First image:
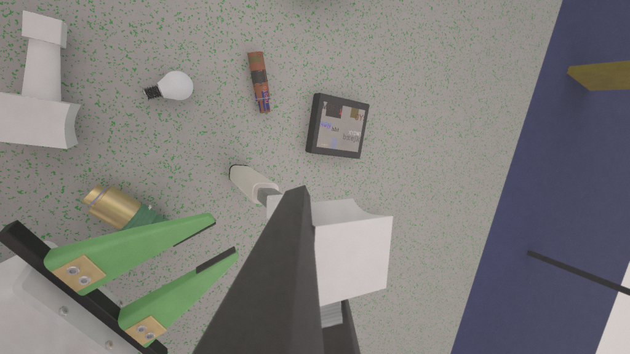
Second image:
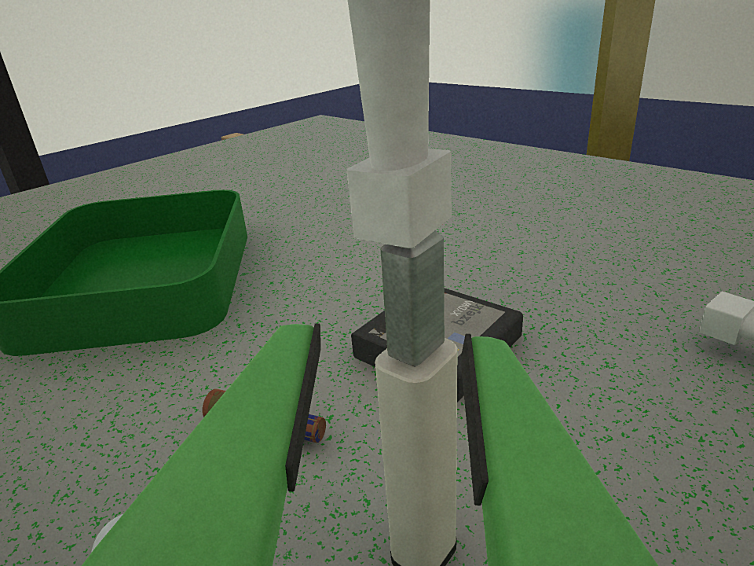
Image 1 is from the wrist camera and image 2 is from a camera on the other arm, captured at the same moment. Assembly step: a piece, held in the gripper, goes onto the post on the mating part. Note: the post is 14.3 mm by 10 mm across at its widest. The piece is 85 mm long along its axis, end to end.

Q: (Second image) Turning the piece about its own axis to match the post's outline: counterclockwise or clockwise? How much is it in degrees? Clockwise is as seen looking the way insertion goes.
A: 6° clockwise

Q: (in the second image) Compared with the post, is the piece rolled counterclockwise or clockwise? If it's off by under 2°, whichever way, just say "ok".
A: counterclockwise

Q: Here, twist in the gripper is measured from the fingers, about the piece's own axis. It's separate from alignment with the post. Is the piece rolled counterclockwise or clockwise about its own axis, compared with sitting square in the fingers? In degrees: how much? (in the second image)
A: 28° clockwise

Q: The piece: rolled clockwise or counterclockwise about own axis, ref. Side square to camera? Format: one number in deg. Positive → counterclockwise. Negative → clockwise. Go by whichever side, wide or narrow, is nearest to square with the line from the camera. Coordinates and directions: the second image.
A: -31

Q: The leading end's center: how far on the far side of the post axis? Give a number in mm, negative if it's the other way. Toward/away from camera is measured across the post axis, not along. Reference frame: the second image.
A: -0.5

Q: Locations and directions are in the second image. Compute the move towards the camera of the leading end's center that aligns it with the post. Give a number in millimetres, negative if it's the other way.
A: -0.5

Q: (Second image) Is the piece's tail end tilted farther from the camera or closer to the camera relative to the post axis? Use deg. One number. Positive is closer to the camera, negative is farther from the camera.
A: -1

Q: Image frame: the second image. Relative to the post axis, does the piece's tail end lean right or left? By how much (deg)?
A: 1° left

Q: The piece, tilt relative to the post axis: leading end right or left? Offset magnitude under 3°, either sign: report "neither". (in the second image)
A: neither
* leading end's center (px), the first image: x=280, y=205
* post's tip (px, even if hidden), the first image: x=281, y=206
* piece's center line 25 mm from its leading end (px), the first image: x=296, y=217
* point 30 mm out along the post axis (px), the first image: x=300, y=221
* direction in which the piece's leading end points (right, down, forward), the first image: [-0.46, -0.19, 0.87]
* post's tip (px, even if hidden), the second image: x=412, y=235
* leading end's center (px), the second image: x=404, y=227
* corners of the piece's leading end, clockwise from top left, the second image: x=352, y=238, x=396, y=208, x=453, y=216, x=412, y=249
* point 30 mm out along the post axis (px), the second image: x=407, y=101
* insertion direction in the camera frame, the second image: [0.07, 0.87, 0.48]
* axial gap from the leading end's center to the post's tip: 2.2 mm
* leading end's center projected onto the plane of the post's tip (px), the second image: x=404, y=236
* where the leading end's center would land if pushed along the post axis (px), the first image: x=279, y=204

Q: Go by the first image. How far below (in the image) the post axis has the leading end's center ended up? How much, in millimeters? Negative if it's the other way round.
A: -1.4
